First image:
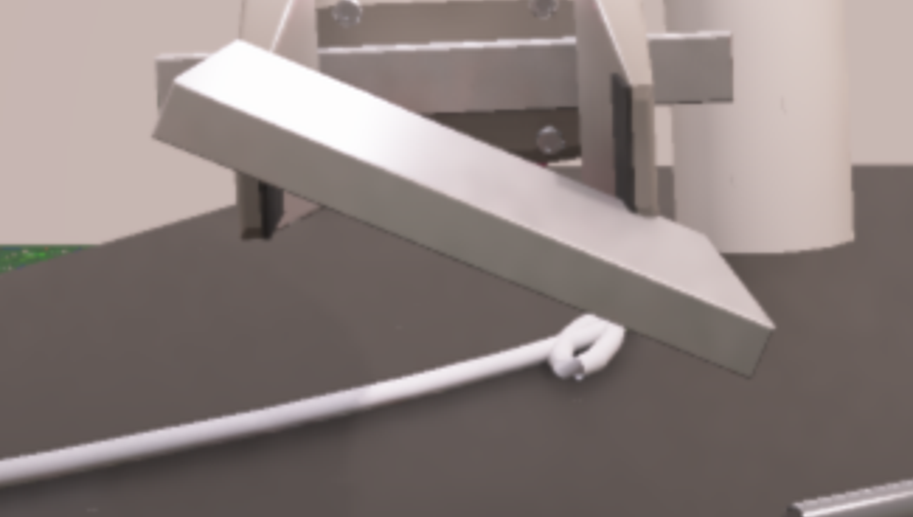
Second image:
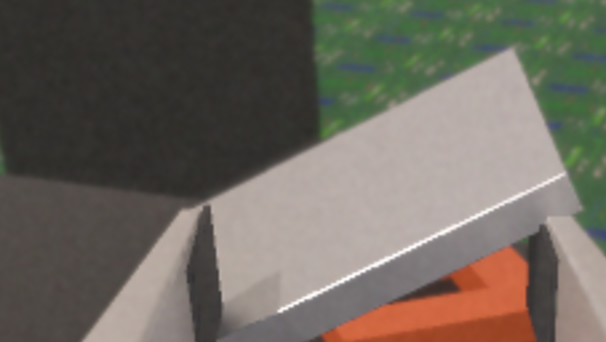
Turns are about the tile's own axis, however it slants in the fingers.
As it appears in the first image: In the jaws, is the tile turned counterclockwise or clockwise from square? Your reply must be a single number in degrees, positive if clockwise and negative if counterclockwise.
26

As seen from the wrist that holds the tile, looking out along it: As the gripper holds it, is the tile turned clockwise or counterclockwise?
Counterclockwise

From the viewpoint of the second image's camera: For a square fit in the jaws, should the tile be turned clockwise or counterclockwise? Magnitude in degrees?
Clockwise, 26°
